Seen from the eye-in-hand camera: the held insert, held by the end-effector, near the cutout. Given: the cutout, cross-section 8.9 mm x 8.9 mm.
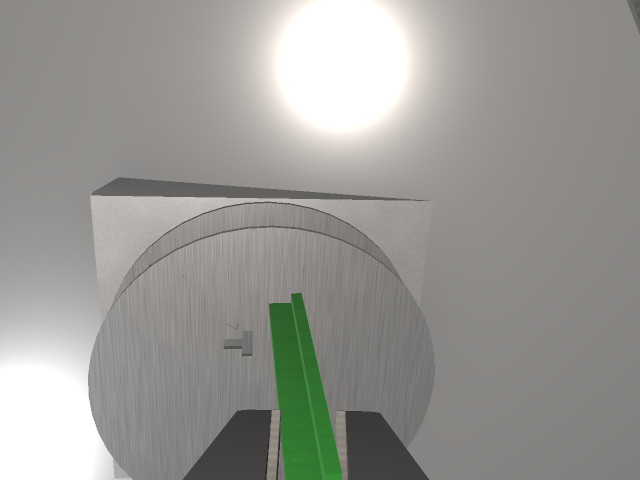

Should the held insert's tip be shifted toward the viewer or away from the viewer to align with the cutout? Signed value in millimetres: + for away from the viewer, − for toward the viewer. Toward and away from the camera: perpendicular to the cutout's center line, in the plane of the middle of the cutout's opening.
23.5
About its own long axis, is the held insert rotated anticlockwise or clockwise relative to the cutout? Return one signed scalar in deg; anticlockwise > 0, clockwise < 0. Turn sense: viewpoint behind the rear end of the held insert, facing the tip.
1
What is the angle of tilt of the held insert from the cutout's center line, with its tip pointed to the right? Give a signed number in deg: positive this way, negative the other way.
0
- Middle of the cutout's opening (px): (238, 343)
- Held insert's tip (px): (285, 308)
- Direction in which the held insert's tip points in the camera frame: [-0.13, -0.35, 0.93]
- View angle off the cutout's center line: 30°
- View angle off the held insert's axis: 27°
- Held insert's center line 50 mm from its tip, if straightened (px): (304, 433)
